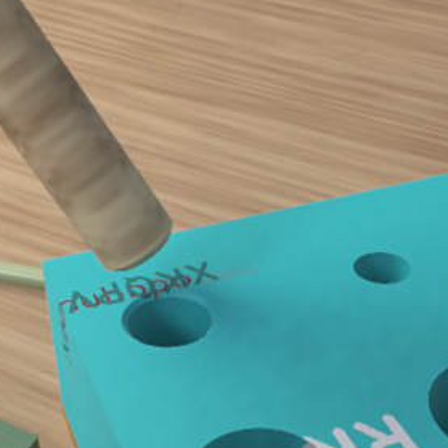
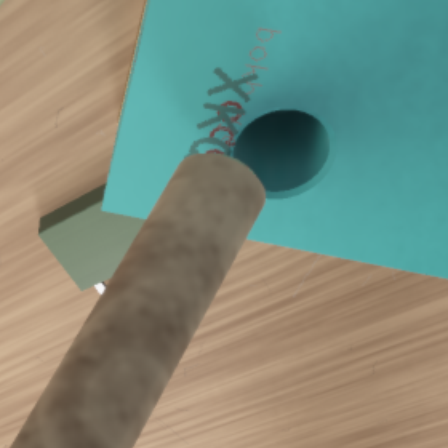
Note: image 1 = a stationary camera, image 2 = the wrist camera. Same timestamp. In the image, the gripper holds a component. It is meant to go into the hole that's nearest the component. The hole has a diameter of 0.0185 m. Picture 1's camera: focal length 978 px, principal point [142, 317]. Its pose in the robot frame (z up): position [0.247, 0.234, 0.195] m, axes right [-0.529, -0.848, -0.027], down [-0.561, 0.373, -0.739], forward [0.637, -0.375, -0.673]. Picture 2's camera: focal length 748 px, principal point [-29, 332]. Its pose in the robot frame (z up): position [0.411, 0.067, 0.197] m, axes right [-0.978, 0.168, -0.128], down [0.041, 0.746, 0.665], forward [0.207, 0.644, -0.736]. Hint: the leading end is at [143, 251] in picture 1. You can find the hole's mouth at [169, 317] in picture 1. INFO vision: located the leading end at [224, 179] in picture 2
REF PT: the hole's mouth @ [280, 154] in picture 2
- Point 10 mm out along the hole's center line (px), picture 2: [284, 179]
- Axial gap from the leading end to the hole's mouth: 11 mm
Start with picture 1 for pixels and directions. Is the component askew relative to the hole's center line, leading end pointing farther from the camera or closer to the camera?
Closer
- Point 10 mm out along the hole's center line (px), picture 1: [167, 279]
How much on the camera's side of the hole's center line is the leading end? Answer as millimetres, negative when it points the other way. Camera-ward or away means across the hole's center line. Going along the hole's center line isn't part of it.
-10
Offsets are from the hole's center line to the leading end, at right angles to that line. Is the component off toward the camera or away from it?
away
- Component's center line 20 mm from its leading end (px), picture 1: [90, 177]
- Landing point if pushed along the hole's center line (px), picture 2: [223, 152]
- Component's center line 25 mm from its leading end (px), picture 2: [167, 278]
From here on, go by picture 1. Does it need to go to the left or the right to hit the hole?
right
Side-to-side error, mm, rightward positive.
-5 mm
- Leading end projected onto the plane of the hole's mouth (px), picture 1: [146, 292]
